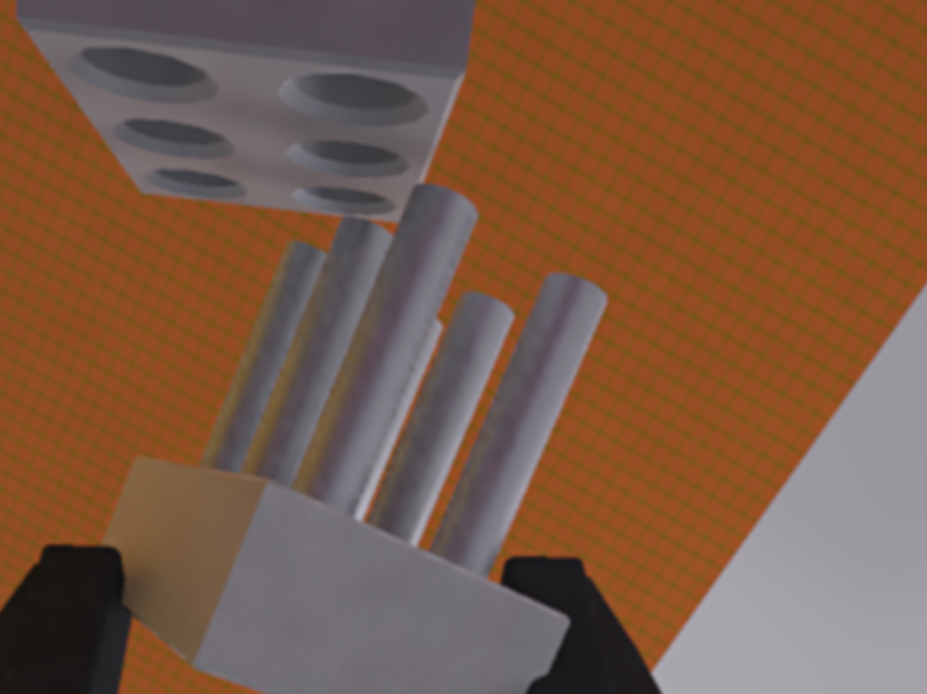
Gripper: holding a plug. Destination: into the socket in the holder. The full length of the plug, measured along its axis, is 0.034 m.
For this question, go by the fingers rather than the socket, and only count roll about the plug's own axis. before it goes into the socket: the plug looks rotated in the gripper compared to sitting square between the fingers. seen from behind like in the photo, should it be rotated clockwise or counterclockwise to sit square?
counterclockwise
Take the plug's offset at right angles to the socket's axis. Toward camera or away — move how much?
11 mm toward the camera.
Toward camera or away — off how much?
11 mm away from the camera.
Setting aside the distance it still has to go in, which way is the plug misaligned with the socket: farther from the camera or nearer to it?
Farther
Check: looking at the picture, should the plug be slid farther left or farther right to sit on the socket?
Farther left
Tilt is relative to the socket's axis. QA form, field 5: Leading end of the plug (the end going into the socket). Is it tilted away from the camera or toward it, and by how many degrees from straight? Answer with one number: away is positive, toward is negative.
8°
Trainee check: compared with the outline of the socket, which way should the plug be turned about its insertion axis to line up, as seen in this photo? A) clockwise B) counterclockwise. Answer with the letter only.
B
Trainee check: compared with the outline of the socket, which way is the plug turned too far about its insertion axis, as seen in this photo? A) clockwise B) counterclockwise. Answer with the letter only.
A
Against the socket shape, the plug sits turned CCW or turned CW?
CW
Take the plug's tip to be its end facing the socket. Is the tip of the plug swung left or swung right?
It's swung right.
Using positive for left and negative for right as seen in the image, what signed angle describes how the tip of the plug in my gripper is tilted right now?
-16°
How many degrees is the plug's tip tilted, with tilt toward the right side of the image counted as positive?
16°
